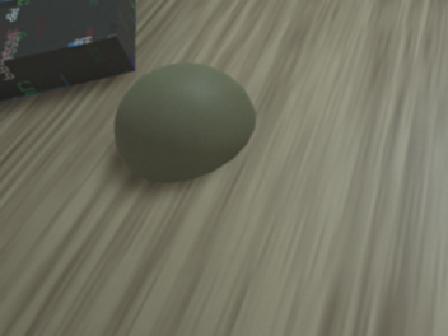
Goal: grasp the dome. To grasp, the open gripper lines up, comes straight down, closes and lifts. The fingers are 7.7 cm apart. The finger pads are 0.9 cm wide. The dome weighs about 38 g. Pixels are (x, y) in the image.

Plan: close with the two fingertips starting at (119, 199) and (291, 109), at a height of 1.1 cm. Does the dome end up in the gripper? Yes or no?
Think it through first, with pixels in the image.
Way in: clear.
The fingers overlap it by 0.6 cm from their tips.
They only catch its edge, so the first finger pushes it aside.
Answer: No
